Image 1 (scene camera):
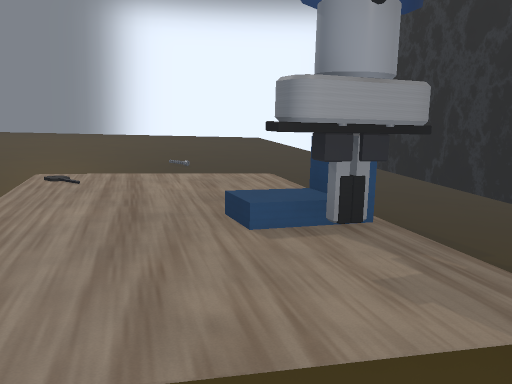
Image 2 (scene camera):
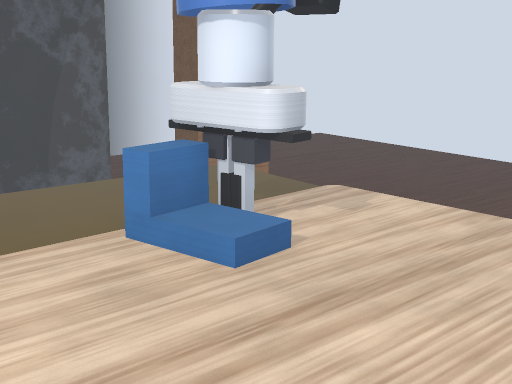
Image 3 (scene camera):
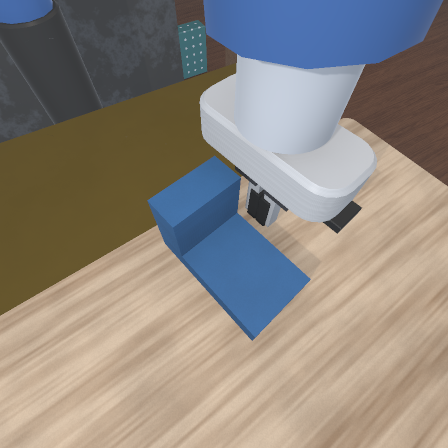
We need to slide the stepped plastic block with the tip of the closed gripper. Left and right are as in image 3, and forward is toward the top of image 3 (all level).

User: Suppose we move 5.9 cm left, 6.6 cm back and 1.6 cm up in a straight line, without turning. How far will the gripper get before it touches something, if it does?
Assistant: About 1.0 cm
